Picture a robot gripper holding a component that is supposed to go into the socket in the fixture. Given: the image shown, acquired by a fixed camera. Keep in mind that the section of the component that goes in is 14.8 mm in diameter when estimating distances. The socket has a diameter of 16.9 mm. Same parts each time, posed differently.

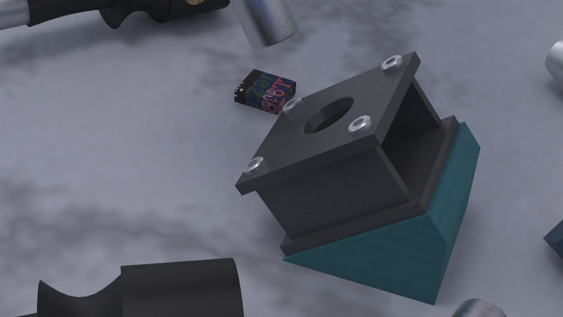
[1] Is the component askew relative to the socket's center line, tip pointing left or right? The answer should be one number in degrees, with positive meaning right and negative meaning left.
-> -10
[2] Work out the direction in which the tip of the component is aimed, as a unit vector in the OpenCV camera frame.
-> [0.40, 0.86, 0.32]

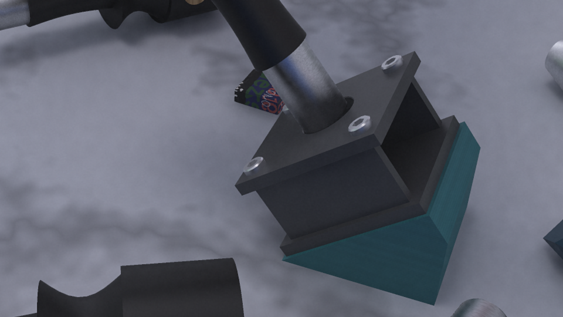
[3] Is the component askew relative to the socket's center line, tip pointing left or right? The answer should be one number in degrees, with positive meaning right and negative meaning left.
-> 0
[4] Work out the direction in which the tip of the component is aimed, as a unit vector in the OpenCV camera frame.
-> [0.55, 0.77, 0.33]

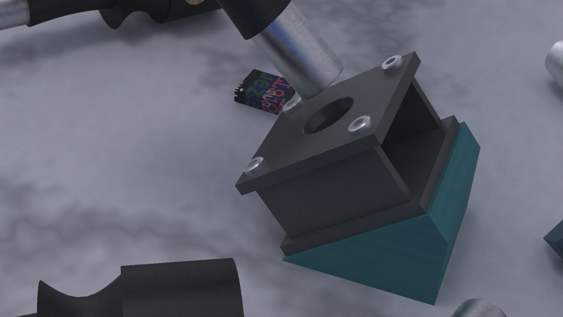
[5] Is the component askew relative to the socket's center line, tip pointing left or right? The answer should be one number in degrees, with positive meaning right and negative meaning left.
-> 7
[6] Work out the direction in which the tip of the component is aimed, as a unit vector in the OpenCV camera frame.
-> [0.64, 0.71, 0.29]

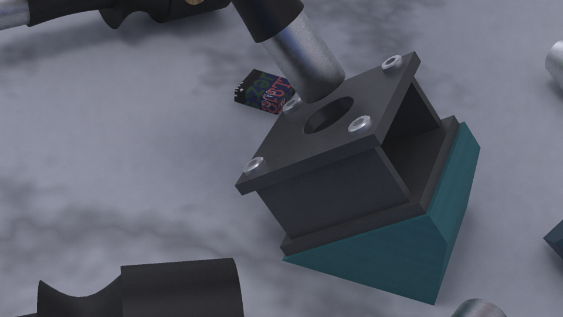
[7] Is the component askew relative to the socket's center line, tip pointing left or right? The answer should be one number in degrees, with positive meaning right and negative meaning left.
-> 1
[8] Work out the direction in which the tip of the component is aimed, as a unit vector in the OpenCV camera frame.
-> [0.56, 0.76, 0.33]

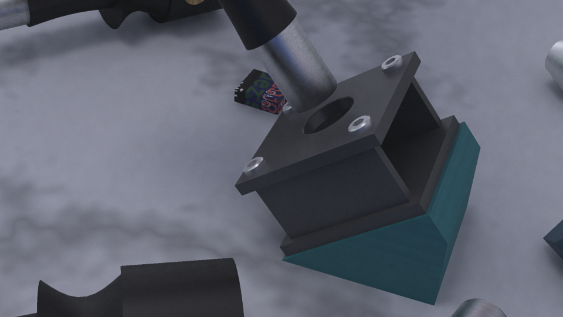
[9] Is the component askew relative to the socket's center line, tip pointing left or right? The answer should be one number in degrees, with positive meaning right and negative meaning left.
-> 0
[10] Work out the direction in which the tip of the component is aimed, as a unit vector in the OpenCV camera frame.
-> [0.54, 0.77, 0.33]

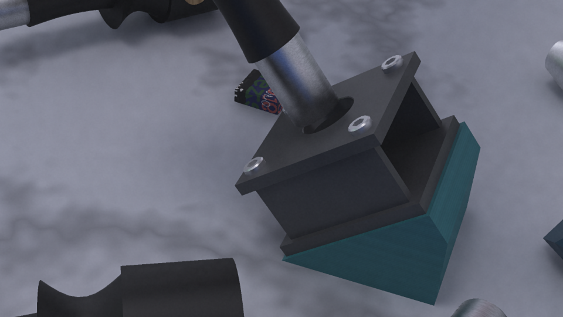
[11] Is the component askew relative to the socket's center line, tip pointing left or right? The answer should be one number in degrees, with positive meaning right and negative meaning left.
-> -1
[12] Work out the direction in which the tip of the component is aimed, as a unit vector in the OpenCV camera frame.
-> [0.53, 0.79, 0.30]

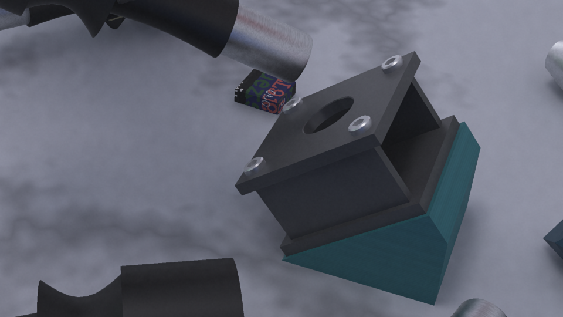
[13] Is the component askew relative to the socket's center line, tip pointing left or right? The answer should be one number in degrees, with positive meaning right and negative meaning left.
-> 31
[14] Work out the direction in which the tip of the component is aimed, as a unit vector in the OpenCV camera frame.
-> [0.88, 0.35, 0.33]

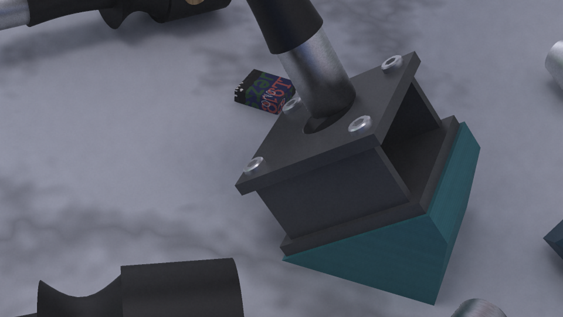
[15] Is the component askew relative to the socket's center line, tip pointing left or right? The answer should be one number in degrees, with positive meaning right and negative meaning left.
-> -5
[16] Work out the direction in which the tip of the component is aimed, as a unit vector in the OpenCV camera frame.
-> [0.46, 0.80, 0.39]
